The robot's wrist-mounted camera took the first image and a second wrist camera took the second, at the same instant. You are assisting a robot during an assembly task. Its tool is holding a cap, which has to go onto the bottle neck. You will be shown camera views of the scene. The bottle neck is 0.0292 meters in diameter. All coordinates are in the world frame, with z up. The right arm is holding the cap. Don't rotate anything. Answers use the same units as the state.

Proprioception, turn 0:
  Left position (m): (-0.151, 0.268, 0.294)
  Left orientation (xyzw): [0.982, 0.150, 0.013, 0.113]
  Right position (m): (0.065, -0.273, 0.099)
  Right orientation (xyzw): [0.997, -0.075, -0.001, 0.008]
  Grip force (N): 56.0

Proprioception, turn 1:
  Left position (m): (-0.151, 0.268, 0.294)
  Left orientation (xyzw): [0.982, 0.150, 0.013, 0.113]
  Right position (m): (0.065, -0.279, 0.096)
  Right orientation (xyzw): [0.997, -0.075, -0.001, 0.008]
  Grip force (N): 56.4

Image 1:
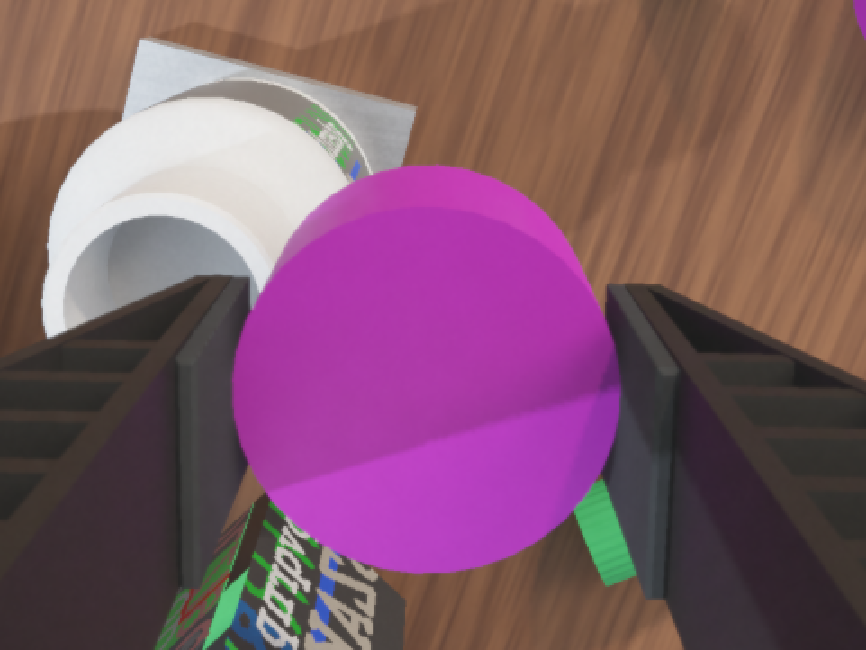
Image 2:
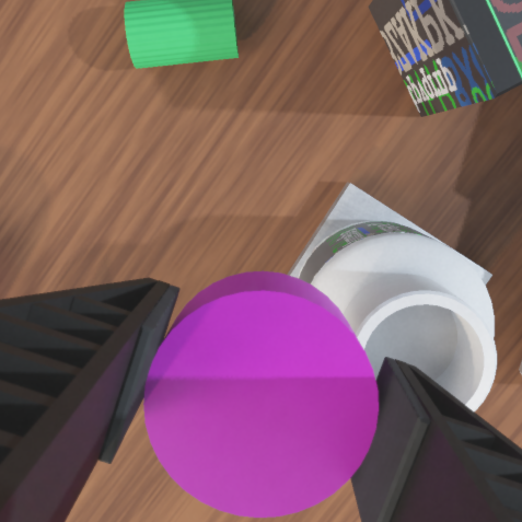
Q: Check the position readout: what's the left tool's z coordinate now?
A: 0.294 m
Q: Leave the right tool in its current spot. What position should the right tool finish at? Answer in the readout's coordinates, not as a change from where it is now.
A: (0.065, -0.279, 0.096)
